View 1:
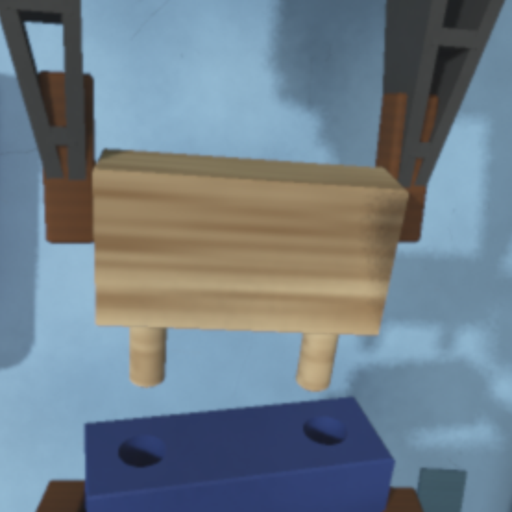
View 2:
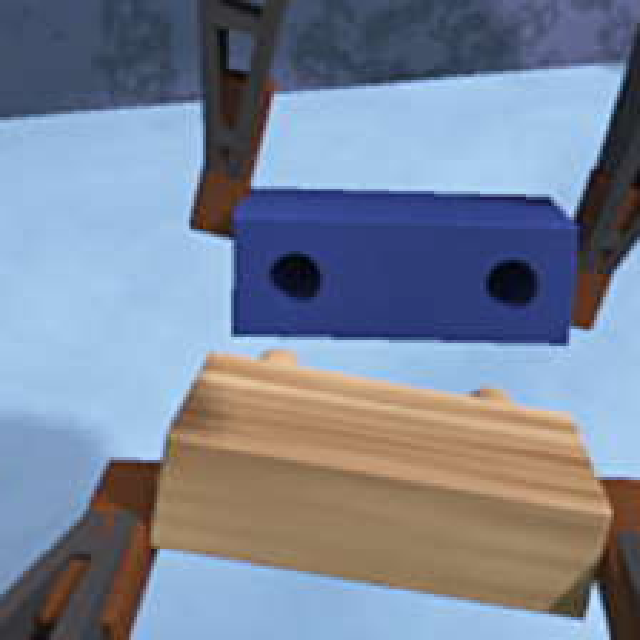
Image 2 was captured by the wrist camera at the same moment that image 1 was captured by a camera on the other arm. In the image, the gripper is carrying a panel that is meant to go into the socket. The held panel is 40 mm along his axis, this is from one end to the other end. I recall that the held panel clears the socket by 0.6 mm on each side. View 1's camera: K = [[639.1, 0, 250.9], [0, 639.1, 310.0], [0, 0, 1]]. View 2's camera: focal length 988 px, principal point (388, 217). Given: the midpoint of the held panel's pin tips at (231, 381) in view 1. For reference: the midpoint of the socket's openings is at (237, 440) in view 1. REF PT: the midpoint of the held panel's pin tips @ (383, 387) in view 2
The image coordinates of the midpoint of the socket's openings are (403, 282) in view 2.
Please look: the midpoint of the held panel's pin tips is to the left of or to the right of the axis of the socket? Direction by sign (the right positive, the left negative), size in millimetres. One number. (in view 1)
-2
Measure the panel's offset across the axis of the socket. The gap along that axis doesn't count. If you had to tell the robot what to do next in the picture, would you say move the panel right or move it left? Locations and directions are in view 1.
I'd say move it right.
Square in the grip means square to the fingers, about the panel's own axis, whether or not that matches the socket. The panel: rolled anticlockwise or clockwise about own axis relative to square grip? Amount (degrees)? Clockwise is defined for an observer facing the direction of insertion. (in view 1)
8.4° clockwise
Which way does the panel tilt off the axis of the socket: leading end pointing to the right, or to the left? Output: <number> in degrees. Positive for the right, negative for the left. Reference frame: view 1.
-2.0
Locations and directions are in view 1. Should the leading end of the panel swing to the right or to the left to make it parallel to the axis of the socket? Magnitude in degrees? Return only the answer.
2.0° right
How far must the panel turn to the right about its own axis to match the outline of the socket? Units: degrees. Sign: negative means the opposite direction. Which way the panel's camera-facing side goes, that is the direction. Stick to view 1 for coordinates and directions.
8.4
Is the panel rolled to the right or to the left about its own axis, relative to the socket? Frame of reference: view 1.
left
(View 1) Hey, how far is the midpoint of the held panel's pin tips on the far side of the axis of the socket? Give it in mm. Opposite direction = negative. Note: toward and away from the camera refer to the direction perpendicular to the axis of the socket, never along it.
16
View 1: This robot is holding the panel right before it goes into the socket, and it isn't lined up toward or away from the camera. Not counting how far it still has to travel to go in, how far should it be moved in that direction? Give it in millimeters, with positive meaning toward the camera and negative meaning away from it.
+16 mm
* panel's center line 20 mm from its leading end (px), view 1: (240, 285)
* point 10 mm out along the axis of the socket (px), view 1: (240, 390)
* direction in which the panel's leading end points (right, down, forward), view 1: [-0.09, 0.88, 0.46]
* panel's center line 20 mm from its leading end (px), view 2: (381, 446)
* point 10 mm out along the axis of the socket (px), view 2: (407, 302)
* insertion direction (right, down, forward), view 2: [-0.03, -0.21, 0.98]
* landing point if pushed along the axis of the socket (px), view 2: (383, 384)
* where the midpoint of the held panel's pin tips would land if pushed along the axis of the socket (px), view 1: (231, 384)
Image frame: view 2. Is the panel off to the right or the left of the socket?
It's off to the left.
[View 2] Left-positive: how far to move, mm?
-4 mm
